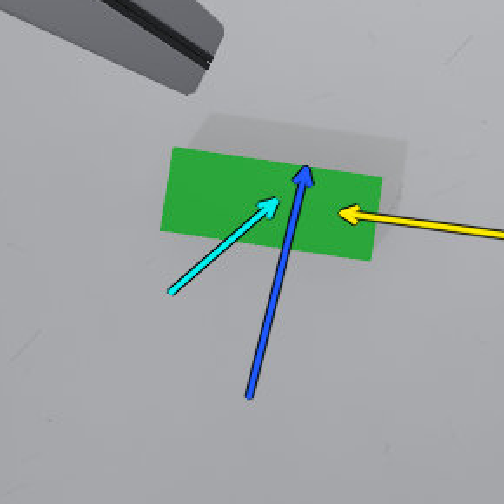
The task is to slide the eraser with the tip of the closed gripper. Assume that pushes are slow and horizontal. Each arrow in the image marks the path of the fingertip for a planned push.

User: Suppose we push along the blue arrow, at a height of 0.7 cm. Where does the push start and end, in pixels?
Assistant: From (249, 396) to (306, 169)

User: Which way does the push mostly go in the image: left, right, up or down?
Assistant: up

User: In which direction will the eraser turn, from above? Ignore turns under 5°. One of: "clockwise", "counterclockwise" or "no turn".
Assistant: counterclockwise
